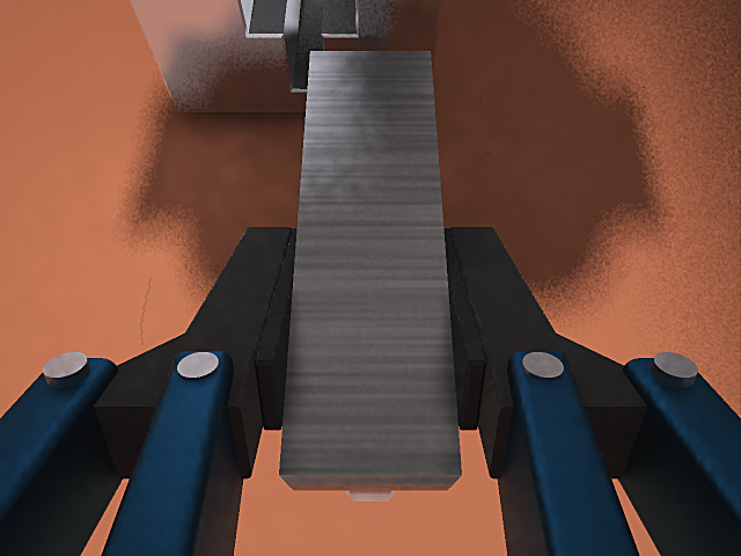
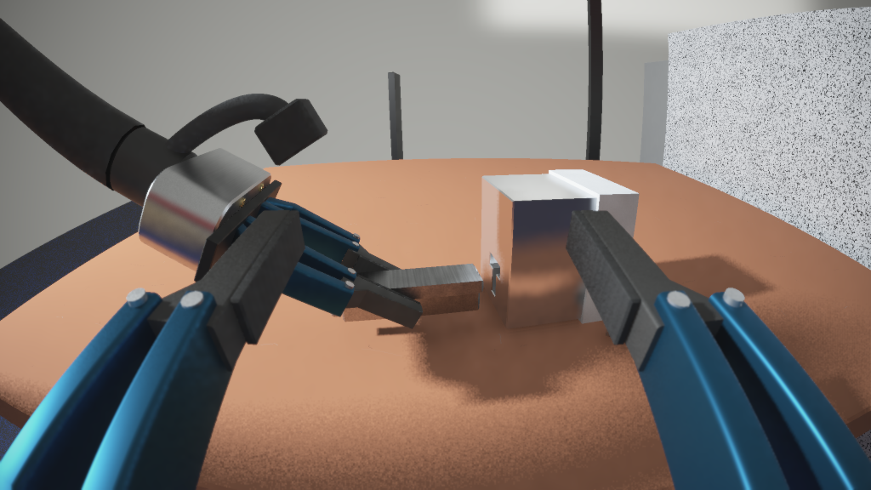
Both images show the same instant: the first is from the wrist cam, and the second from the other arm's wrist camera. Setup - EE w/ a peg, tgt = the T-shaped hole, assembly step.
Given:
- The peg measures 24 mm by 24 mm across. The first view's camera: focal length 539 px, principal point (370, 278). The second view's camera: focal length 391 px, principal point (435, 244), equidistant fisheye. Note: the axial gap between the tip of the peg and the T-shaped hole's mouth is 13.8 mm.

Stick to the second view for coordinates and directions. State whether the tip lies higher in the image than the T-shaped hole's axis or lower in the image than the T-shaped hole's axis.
Lower

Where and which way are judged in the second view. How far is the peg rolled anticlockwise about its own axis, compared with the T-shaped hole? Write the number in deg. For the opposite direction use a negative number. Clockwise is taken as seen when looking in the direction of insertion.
0.0

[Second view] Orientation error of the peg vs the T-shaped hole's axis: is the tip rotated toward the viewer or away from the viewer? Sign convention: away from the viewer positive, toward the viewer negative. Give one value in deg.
0.0

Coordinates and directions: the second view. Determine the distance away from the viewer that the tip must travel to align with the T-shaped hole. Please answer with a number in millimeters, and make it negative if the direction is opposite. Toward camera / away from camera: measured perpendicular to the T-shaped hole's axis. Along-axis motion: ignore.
13.7

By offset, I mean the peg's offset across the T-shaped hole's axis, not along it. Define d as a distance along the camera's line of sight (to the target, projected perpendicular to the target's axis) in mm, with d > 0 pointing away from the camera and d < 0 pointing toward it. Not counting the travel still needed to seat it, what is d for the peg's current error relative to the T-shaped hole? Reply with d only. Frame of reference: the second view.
-13.7

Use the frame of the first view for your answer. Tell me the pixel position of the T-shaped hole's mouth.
(304, 49)

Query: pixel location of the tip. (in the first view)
(370, 92)

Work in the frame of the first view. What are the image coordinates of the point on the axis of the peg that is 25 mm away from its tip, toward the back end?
(370, 184)

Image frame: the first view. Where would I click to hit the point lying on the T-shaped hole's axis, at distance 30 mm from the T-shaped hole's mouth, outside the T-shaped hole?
(295, 150)

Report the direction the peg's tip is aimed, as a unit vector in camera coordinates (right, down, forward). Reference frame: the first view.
[0.00, -0.89, 0.46]

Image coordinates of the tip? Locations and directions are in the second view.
(478, 289)

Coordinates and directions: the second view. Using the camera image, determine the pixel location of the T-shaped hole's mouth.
(493, 276)

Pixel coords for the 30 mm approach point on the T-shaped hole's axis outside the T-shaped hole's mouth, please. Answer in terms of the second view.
(447, 280)

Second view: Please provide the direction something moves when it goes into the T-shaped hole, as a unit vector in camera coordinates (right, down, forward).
[0.99, -0.07, 0.12]

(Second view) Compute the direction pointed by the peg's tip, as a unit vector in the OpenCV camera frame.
[0.99, -0.08, 0.12]

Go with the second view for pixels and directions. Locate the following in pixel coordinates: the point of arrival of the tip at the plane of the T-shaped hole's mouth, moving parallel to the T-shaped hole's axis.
(500, 287)

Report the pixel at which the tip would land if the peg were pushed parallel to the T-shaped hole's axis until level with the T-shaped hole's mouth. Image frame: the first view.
(370, 49)

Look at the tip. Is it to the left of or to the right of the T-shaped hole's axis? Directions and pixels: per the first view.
Right
